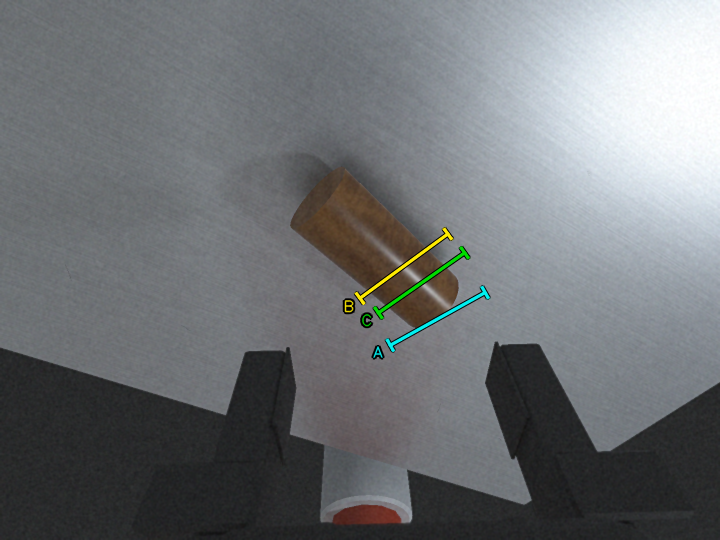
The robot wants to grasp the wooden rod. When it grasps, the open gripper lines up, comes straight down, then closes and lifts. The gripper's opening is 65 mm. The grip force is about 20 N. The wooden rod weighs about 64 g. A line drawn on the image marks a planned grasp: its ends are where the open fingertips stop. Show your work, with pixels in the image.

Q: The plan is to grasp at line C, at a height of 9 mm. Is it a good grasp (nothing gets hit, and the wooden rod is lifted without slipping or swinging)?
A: Open fingertips: (378, 312) and (464, 252)
Way in: clear.
The fingers overlap it by 30 mm from their tips.
Width at the pads: 38 mm
Once gripped, the pads press on it head-on.
Weight: about 64 g
Center of mass: (378, 252), 40 mm horizontally from the middle of where it's gripped
The pads can hold that.
Answer: Yes
